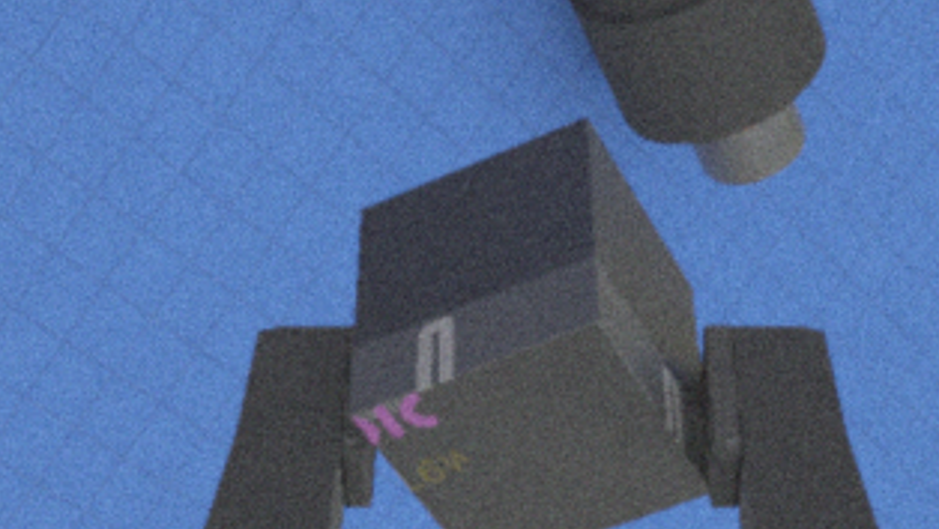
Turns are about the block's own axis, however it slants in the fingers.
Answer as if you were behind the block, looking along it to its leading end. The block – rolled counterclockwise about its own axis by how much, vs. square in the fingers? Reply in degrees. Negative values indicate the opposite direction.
+27
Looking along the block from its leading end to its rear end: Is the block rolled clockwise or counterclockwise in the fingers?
Clockwise
